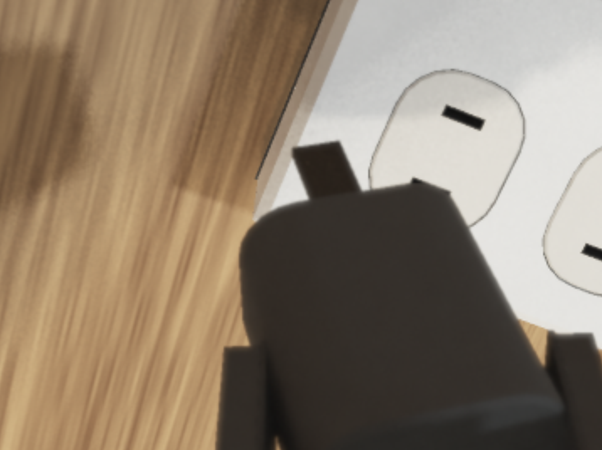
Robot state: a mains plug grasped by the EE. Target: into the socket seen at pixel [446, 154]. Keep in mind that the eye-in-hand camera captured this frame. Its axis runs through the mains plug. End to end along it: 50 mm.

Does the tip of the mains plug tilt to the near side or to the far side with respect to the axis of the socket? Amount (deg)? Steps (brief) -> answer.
If it were straight, the mains plug would be seen about 20° from end-on
It's seen about 41° from end-on
Its back end leans 41 - 20 = 21° to the far side, so its tip points to the near side
So: 21° to the near side
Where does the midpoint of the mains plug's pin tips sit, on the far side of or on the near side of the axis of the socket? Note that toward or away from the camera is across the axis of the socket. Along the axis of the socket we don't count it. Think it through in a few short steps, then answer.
Tip at (315, 185), socket at (446, 154)
Gap along the axis ≈ 30.1 mm
Pushed straight in, it lands at (315, 118)
Its miss has a component of 58.0 px to the near side
Scale that way ≈ 6.13 px/mm
Offset = 58.0 / 6.13 = 9.5 mm
So: near side
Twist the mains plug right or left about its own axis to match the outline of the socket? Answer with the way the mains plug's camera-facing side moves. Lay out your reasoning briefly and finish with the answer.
Across its tip, its midline runs from (291, 189) to (338, 181)
Matched to the socket, that would run from (293, 180) to (336, 189)
So it's rolled about 25° left
So: right
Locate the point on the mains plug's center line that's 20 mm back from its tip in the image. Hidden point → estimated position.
(356, 288)
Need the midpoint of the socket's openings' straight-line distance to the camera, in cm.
18.6 cm
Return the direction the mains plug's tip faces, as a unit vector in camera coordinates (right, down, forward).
[-0.23, -0.64, 0.73]
